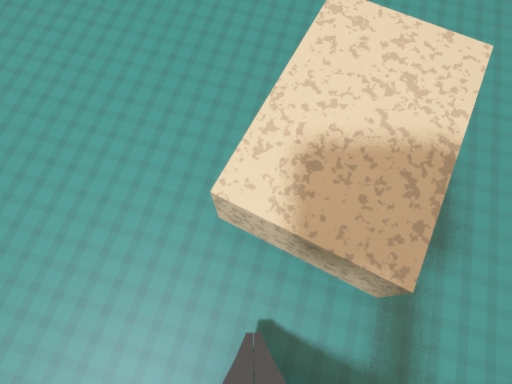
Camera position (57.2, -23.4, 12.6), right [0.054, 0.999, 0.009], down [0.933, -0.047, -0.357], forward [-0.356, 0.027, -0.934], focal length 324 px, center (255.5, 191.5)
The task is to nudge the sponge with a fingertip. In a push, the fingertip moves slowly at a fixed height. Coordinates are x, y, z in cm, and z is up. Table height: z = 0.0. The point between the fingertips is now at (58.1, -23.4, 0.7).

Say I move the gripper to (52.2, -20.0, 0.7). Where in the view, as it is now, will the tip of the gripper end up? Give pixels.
(330, 178)

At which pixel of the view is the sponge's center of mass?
(353, 133)

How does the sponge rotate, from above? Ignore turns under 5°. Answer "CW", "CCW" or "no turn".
no turn
